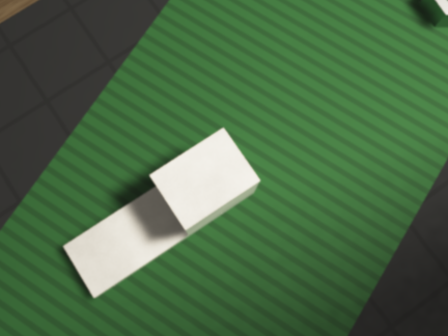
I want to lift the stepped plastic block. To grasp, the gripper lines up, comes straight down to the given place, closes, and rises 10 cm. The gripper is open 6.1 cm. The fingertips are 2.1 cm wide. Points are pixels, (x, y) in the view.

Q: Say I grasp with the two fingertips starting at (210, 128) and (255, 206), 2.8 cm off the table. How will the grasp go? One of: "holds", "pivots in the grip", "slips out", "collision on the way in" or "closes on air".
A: holds
